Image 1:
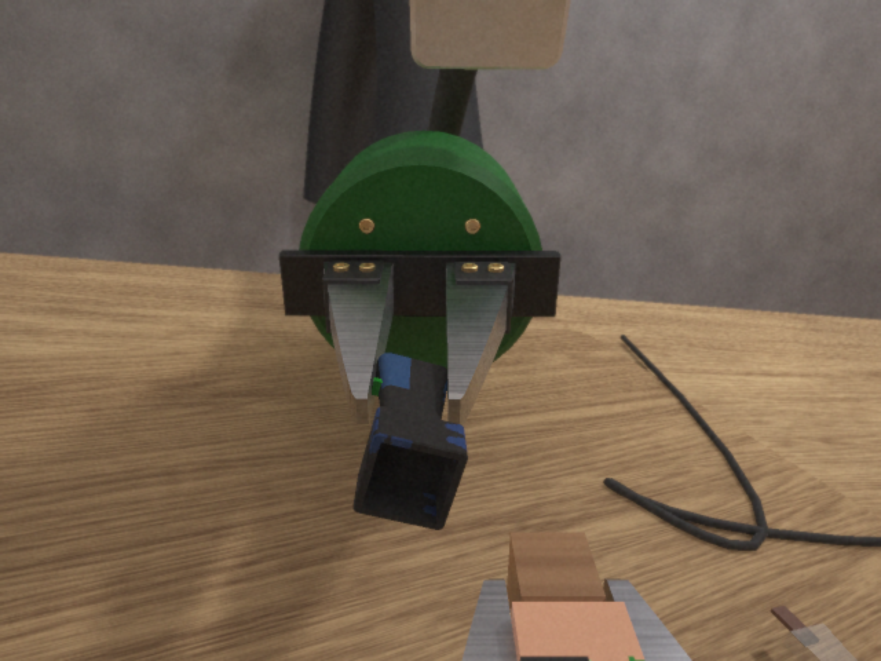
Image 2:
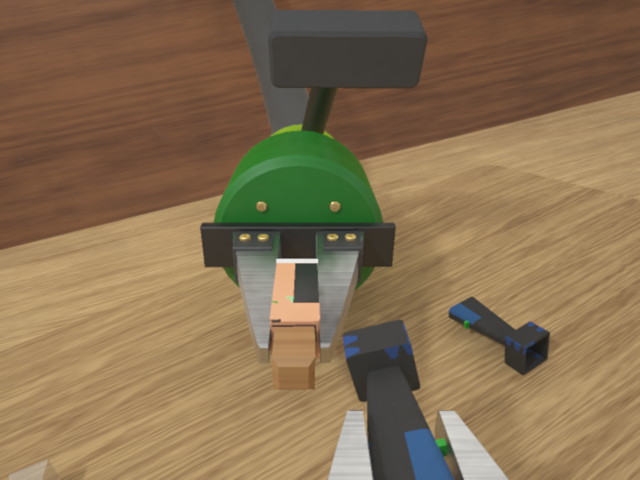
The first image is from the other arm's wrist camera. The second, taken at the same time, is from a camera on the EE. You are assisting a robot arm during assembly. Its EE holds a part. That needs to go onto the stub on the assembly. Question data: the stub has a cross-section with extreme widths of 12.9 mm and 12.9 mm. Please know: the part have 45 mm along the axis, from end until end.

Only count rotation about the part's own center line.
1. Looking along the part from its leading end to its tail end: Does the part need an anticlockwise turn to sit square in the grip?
Yes
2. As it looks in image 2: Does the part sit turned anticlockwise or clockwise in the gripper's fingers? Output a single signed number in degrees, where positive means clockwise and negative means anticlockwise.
-16
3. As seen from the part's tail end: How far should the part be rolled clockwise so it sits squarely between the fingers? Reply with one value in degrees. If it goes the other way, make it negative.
16
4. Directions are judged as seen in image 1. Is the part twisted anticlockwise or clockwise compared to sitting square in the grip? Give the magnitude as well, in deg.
16 degrees clockwise
